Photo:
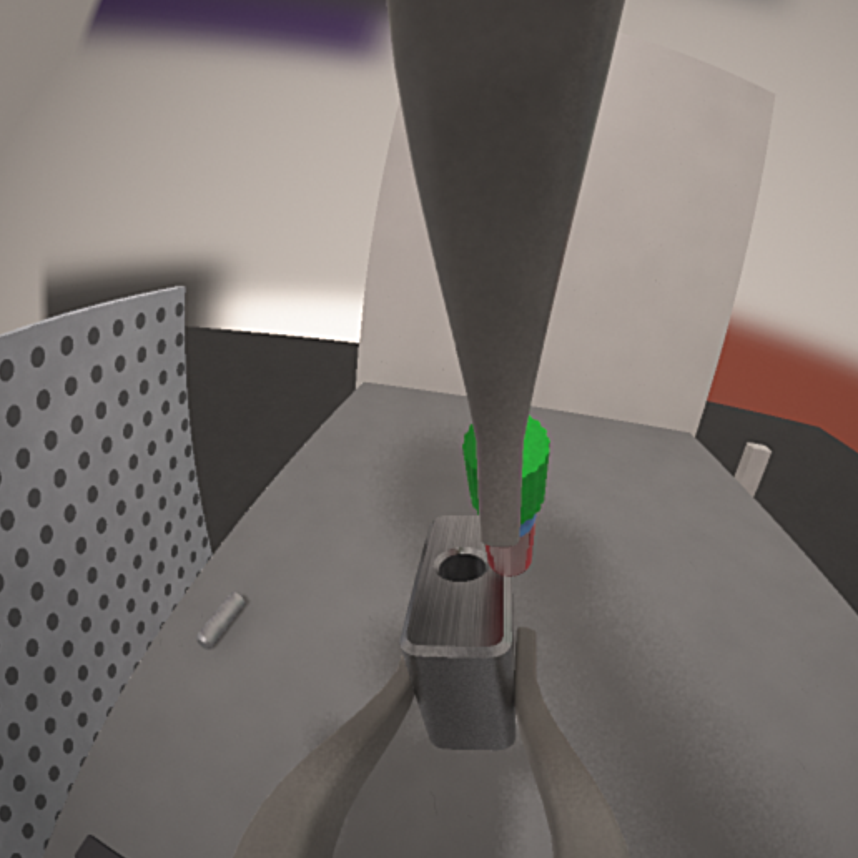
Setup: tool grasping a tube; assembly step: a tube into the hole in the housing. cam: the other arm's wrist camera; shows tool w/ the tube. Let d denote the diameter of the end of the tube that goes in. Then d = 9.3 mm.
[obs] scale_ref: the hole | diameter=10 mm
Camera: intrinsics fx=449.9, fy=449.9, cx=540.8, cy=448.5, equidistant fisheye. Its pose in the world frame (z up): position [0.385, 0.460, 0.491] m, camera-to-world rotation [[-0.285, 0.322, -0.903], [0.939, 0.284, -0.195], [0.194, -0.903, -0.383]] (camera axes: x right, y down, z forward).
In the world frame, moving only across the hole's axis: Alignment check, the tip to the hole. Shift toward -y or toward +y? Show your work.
Move to the right ≈ -10.0 mm, along [-0.42, 0.89, 0.18]
Move away from the viewer ≈ 1.5 mm, along [-0.91, -0.42, -0.02]
y: -10.0 × 0.89 + 1.5 × -0.42 = -9.5 mm
Final answer: -y

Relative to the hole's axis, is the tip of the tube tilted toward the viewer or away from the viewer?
Away

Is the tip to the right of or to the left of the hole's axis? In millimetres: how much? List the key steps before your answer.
Tip at (509, 557), hole at (461, 563)
Gap along the axis ≈ 2.2 mm
Pushed straight in, it lands at (509, 565)
Its miss has a component of 47.8 px to the right
Scale that way ≈ 4.78 px/mm
Offset = 47.8 / 4.78 = 10.0 mm
Final answer: 10.0 mm right

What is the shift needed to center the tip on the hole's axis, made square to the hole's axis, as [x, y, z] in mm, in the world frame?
[2.8, -9.6, -1.8]

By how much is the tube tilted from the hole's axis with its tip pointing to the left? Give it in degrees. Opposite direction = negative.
-2

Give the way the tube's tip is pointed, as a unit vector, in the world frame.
[-0.52, -0.03, -0.85]

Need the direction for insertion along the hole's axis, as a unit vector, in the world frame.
[-0.06, 0.17, -0.98]
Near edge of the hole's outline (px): (461, 578)
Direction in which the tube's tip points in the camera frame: [-0.05, 0.59, 0.80]
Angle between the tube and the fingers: 16 degrees
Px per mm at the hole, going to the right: 4.7
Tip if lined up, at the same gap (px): (461, 555)
